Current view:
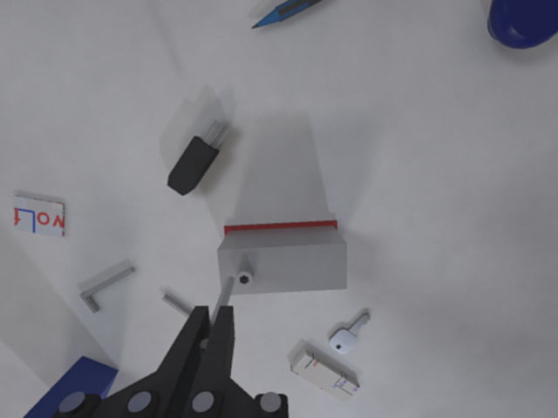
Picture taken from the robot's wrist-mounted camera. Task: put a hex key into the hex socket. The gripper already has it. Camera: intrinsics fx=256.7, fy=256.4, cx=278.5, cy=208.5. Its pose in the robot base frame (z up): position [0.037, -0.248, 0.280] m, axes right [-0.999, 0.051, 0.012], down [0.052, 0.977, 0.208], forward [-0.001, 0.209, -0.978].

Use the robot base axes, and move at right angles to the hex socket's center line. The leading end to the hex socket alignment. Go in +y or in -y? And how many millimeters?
+y, 6.5 mm
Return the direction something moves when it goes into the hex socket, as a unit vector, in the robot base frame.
[0.00, 0.00, -1.00]
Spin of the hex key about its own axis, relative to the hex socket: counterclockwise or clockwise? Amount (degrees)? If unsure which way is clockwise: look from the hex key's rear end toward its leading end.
Can't tell exactly from this view: probably between 18° clockwise and 12° counterclockwise. A closer look or another angle would help.
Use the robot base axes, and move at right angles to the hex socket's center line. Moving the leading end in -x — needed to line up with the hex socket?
yes
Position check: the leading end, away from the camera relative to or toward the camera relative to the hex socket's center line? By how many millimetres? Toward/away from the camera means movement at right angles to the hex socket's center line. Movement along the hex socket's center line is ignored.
toward, 4.4 mm
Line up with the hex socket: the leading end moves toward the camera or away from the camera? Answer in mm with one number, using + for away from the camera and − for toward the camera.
+4.4
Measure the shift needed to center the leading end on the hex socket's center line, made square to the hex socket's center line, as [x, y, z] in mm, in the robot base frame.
[-4.8, 6.5, 0.0]
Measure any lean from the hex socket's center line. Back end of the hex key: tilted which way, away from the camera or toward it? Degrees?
Away from the camera, 4°
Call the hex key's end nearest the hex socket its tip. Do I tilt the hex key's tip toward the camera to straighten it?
No.
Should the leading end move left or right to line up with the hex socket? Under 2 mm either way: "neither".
right
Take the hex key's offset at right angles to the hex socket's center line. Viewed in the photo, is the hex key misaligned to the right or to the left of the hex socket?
Left
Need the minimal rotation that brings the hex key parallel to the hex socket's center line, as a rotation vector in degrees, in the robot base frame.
[4, -1, 0]
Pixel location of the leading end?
(230, 279)
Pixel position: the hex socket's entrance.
(244, 279)
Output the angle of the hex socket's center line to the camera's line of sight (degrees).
28°
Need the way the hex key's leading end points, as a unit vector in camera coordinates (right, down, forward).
[0.00, -0.28, 0.96]
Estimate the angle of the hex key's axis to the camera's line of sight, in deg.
33°
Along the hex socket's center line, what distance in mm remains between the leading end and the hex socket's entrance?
11.9 mm
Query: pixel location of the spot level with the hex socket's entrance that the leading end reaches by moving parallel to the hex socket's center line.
(234, 269)
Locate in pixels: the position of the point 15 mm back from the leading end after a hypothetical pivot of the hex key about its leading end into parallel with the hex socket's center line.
(224, 296)
